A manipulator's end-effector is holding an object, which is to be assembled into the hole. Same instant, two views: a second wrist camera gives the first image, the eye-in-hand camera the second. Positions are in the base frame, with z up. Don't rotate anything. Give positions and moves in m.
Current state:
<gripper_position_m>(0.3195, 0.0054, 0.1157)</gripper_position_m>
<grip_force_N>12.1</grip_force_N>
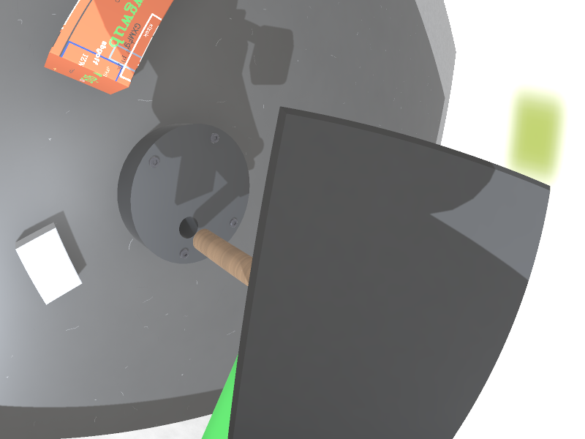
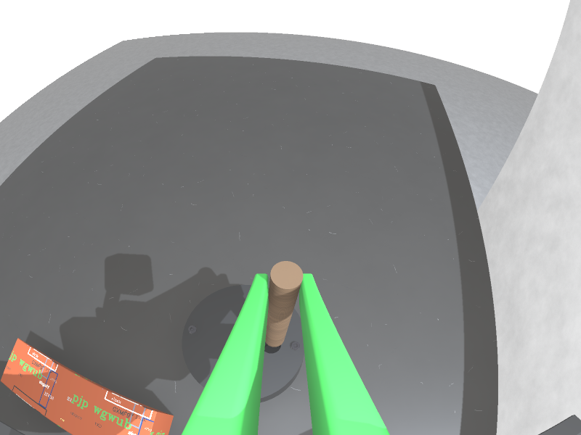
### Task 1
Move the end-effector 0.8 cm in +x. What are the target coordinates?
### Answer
(0.3275, 0.0054, 0.1157)
